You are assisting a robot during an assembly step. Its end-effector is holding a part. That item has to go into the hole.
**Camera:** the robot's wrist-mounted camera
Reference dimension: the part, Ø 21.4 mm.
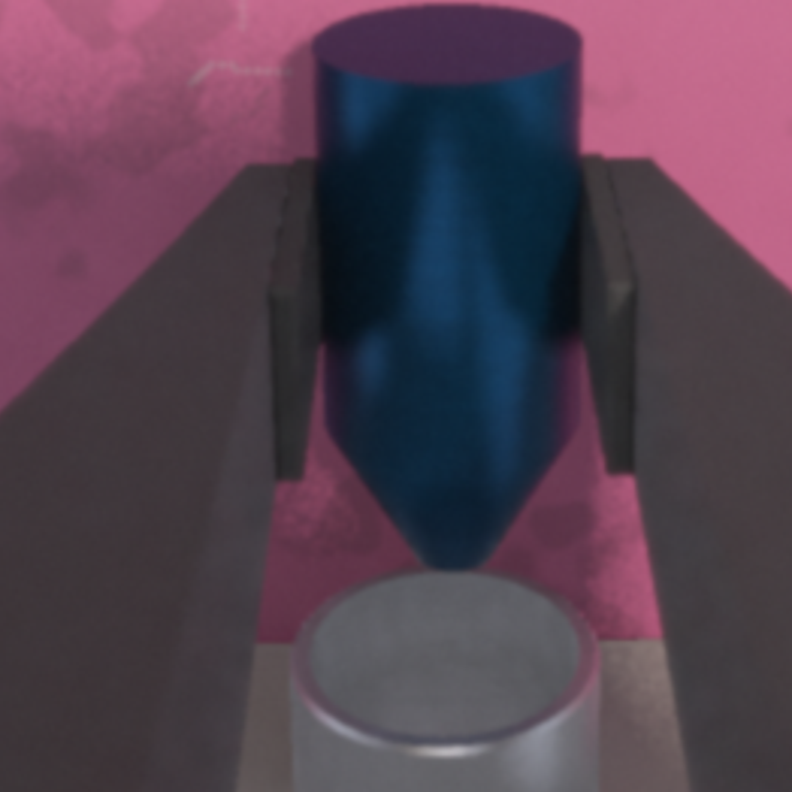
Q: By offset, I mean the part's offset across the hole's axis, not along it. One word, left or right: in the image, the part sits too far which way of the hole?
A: right
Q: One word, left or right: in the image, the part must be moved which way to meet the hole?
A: left
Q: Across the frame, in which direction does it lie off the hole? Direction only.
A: right
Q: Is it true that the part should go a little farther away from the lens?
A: No
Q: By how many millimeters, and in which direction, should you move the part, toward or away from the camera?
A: 9 mm toward the camera
